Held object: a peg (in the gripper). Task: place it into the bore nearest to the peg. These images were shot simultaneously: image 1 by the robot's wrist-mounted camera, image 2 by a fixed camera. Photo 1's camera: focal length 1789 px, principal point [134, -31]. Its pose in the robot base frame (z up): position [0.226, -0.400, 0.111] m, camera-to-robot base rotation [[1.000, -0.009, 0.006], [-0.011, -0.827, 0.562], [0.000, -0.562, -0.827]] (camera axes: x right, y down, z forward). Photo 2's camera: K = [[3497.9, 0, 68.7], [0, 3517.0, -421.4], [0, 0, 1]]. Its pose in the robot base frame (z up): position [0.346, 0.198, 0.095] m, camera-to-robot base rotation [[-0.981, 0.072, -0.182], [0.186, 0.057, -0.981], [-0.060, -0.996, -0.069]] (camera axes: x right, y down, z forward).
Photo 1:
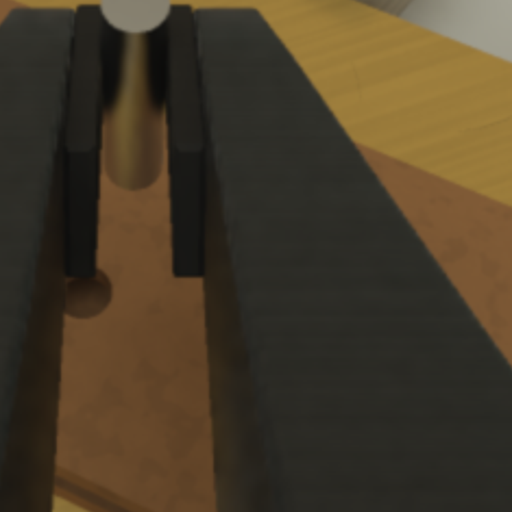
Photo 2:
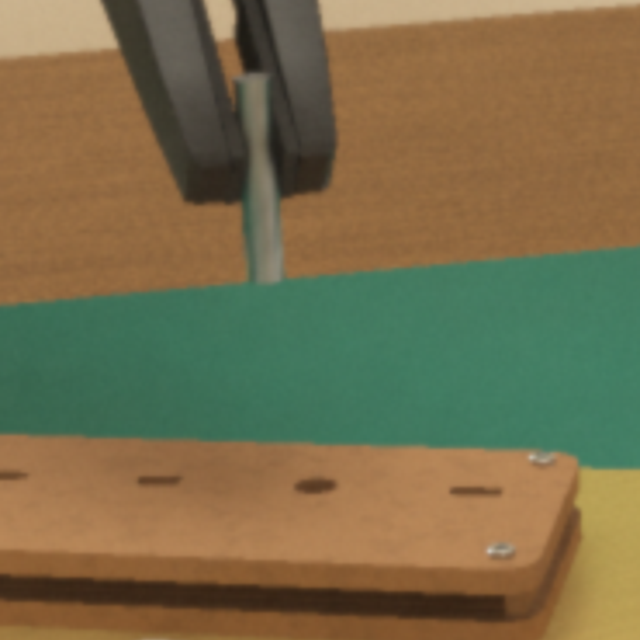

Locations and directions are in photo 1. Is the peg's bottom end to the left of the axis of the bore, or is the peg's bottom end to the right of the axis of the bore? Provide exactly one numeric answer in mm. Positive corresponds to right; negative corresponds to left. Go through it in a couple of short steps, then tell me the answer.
Leading end at [133, 163], bore at [82, 291]
Gap along the axis ≈ 32.7 mm
Pushed straight in, it lands at [133, 296]
Its miss has a component of 50.4 px right
Scale that way ≈ 8.61 px/mm
Offset = 50.4 / 8.61 = 5.9 mm
So: 5.9
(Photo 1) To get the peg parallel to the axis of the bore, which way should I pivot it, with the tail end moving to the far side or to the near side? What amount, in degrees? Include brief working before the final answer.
Leading end at [133, 163]
30 mm back along its center line: [135, 8]
If it were straight, that would be at [133, 1]
The difference has a component of 6.7 px to the near side
At about 9.6 px/mm, that's 6.7 / 9.6 = 0.7 mm
Its tail end leans asin(0.7 / 30) = 1° that way, so its leading end points to the far side
So: Far side, 1°
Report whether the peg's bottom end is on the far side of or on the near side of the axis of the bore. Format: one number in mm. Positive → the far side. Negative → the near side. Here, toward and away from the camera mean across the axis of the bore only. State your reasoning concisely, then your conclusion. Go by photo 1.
Photo 1: leading end at [133, 163], bore at [82, 291]
Photo 2: leading end at [265, 278], bore at [315, 486]
Let g be the gap along the axis, d the offset away from photo 1's camera, and s the offset to the right in photo 1
s ≈ 5.9 mm
In photo 1 it looks 12.4 mm out along the axis: 0.41 g + 0.91 d - 0.03 s = 12.4
In photo 2 it looks 30.8 mm out along the axis: 0.95 g - 0.31 d - 0.08 s = 30.8
Solving: g = 32.6 mm, d = -0.9 mm
So: -0.9
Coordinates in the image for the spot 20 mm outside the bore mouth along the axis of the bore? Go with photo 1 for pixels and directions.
[78, 214]
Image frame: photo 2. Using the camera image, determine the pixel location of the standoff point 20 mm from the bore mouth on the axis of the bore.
[308, 357]
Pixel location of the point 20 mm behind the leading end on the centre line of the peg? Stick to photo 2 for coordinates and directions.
[256, 148]
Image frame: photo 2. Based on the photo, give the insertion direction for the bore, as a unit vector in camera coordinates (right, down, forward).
[0.06, 1.00, 0.07]
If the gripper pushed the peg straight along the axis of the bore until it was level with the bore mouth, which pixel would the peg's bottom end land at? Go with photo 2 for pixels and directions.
[277, 489]
